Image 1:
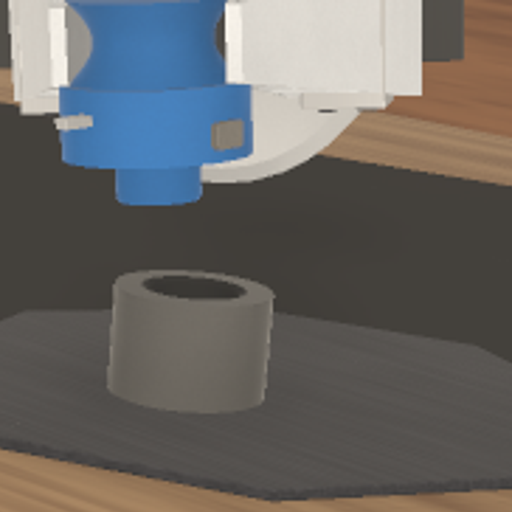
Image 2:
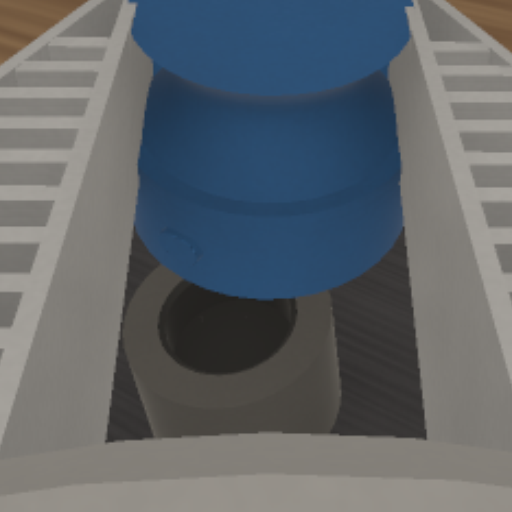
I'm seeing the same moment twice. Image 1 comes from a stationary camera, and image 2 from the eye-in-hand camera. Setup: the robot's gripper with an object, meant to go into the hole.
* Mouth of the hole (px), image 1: (194,287)
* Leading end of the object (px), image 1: (159,199)
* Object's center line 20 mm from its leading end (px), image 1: (155,89)
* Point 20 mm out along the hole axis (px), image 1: (202,181)
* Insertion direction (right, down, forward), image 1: [-0.08, 0.93, 0.37]
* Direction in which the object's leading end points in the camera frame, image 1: [0.04, 0.94, 0.34]
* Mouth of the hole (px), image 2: (227,315)
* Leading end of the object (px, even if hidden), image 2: (269,231)
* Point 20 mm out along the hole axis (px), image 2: (206,219)
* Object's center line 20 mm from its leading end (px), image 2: (270,119)
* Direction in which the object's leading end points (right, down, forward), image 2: [-0.04, 0.78, 0.62]
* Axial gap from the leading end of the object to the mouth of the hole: 16.0 mm
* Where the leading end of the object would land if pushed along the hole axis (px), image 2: (281,307)
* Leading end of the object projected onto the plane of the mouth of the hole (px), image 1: (152,283)
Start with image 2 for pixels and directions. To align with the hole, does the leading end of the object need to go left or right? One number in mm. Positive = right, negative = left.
-7.9
